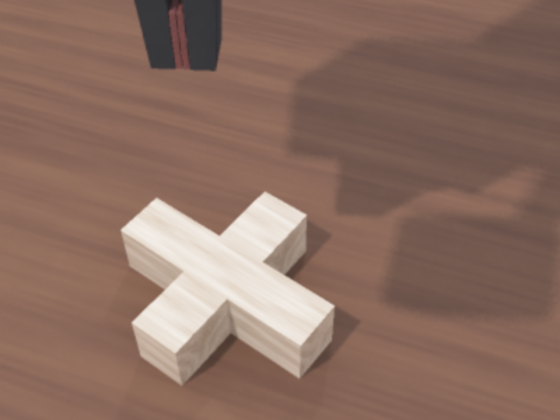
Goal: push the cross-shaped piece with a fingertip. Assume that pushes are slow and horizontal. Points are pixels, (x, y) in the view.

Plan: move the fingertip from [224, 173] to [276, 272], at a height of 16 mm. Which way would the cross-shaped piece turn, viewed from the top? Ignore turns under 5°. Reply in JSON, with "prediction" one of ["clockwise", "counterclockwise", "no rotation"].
{"prediction": "clockwise"}
